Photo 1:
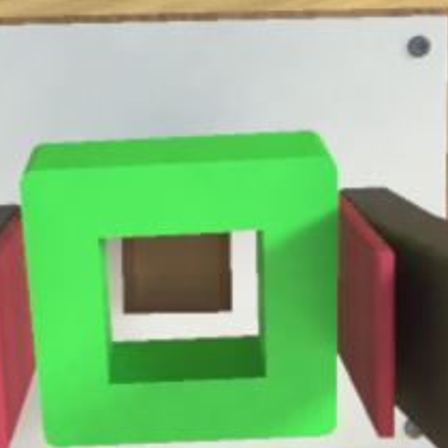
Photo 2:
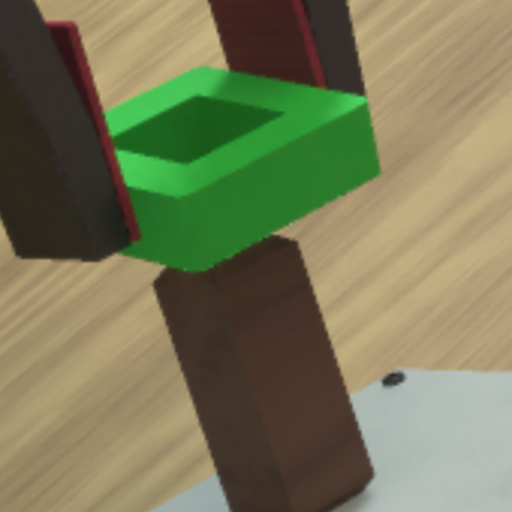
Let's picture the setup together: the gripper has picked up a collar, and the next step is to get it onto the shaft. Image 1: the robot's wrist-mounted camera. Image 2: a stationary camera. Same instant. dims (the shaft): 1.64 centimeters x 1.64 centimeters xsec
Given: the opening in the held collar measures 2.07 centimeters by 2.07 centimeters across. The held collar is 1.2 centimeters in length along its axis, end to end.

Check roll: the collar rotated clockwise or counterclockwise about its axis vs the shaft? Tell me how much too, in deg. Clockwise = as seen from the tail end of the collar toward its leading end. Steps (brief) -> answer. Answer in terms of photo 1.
Across its leading end, its midline runs from (42, 277) to (322, 264)
Matched to the shaft, that would run from (41, 273) to (322, 268)
So it's rolled about 2° counterclockwise
Final answer: 2° counterclockwise

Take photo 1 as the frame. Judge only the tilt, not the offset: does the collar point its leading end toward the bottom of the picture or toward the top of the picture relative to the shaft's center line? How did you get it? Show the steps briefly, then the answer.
Leading end at (182, 271)
10 mm back along its center line: (183, 301)
If it were straight, that would be at (182, 288)
The difference has a component of 13.9 px toward the bottom of the picture
At about 7.51 px/mm, that's 13.9 / 7.51 = 1.9 mm
Its tail end leans asin(1.9 / 10) = 11° that way, so its leading end points toward the top of the picture
Final answer: Up

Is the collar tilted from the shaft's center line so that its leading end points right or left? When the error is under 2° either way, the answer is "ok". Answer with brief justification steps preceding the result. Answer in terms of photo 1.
Leading end at (182, 271)
10 mm back along its center line: (183, 301)
If it were straight, that would be at (182, 288)
The difference has a component of 1.0 px right
At about 7.69 px/mm, that's 1.0 / 7.69 = 0.1 mm
Its tail end leans asin(0.1 / 10) = 1° that way, so its leading end points left
Final answer: ok

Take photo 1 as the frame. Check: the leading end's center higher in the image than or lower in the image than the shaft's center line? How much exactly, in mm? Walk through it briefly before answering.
Leading end at (182, 271), shaft at (176, 262)
Gap along the axis ≈ 7.5 mm
Pushed straight on, it lands at (181, 259)
Its miss has a component of 3.3 px toward the top of the picture
Scale that way ≈ 6.68 px/mm
Offset = 3.3 / 6.68 = 0.5 mm
Final answer: 0.5 mm higher
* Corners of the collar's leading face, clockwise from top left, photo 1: (29, 143), (322, 128), (323, 389), (53, 401)
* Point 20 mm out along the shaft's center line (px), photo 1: (177, 296)
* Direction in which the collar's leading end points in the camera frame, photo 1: [0.01, -0.31, 0.95]
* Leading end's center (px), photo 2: (206, 202)
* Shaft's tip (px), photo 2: (220, 250)
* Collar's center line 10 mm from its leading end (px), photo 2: (194, 142)
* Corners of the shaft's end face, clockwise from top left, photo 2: (165, 266), (226, 234), (275, 234), (214, 266)
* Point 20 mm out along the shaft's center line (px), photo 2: (179, 128)
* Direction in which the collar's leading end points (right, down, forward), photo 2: [0.14, 0.93, 0.33]
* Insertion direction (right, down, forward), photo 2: [0.28, 0.94, 0.21]
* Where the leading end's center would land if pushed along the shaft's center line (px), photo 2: (222, 248)
